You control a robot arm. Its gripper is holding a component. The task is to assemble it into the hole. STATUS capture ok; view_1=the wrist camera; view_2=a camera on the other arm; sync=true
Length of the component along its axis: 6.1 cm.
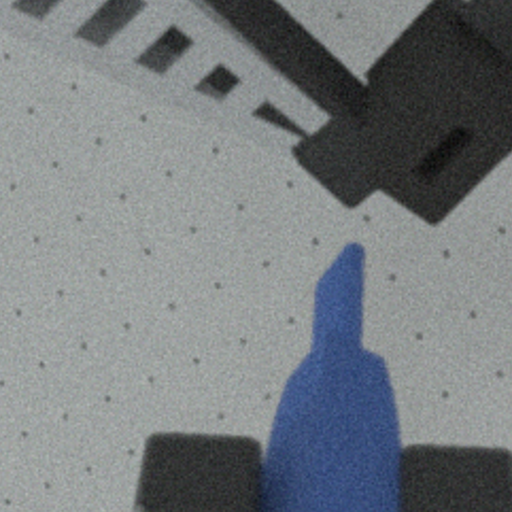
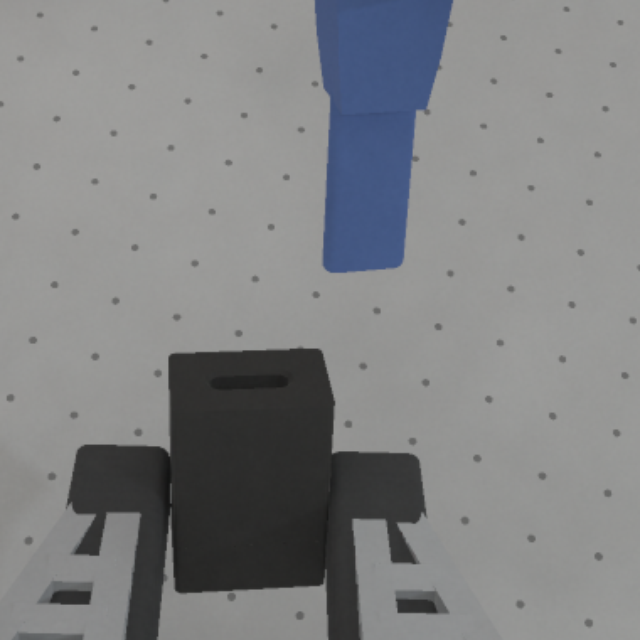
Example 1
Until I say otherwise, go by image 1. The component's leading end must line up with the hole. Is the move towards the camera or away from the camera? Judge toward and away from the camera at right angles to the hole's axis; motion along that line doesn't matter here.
towards
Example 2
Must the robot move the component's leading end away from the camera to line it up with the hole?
no
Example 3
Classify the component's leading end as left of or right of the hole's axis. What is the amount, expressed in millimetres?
left, 11.3 mm
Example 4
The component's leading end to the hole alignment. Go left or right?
right
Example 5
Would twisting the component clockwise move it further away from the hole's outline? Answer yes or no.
No
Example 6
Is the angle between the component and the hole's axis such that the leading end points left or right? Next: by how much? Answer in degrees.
0.0 degrees
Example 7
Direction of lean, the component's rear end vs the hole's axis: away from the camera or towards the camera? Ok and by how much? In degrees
0.0 degrees
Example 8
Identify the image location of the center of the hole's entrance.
(444, 155)
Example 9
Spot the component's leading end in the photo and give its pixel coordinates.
(339, 267)
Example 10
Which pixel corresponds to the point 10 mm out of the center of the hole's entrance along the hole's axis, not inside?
(447, 205)
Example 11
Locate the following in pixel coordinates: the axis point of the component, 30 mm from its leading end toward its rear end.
(330, 463)
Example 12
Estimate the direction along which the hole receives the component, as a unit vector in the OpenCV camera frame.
[0.01, -0.57, 0.82]
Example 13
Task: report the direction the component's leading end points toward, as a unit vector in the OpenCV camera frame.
[0.01, -0.57, 0.82]
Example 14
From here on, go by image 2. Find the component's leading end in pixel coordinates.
(362, 265)
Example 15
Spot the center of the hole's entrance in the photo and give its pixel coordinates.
(249, 378)
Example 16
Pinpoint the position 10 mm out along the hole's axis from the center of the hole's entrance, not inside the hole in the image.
(251, 295)
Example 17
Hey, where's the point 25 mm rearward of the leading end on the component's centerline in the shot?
(380, 5)
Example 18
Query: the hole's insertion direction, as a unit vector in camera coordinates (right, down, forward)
[-0.03, 0.87, 0.50]
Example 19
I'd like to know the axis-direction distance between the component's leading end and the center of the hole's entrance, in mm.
16.7 mm
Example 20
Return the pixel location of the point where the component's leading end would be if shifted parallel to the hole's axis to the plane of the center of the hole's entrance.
(353, 411)
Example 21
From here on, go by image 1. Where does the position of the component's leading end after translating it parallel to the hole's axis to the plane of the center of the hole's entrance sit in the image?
(344, 181)
